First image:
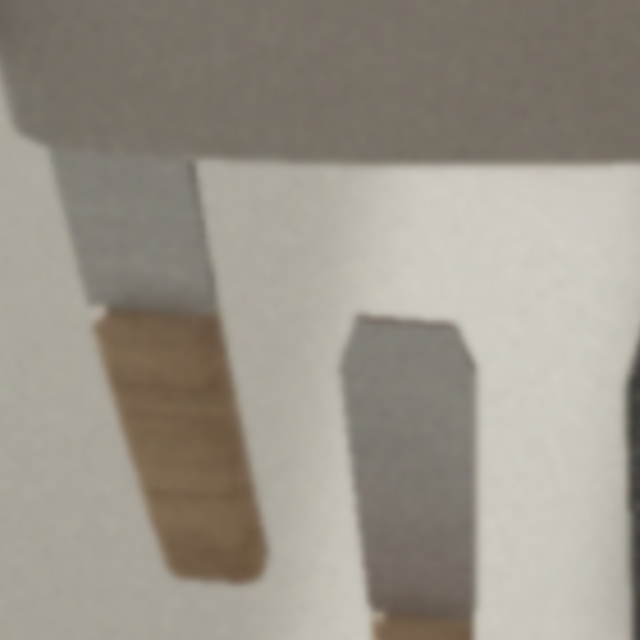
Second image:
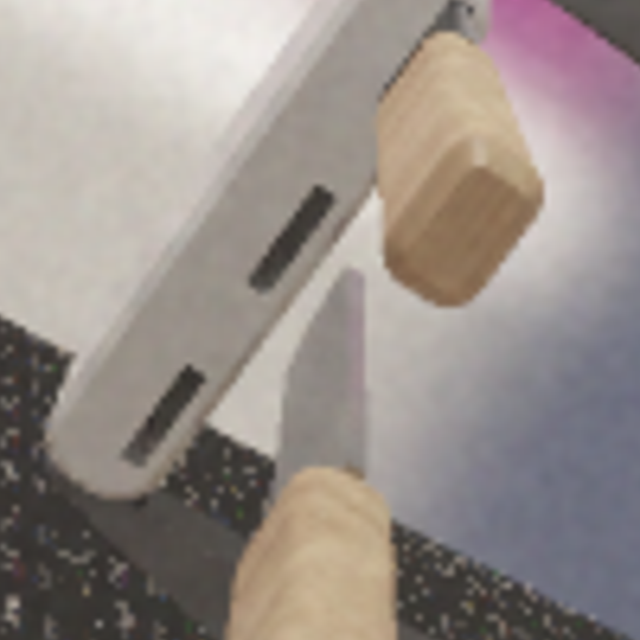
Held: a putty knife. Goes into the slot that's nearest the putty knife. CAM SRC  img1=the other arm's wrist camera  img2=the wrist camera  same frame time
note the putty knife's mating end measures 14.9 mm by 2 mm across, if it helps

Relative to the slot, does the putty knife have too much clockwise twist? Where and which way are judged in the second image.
No.

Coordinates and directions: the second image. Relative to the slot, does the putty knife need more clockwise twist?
Yes.

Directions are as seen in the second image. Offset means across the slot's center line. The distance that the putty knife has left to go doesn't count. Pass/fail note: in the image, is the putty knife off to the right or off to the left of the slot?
Off to the right

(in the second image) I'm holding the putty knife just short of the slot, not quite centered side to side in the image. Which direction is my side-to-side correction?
Leftward.

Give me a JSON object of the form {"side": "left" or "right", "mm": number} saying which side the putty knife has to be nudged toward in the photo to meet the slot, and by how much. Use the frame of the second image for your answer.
{"side": "left", "mm": 5.0}

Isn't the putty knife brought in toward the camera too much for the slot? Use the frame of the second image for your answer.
No

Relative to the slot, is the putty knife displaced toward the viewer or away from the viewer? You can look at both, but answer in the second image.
Away from the viewer
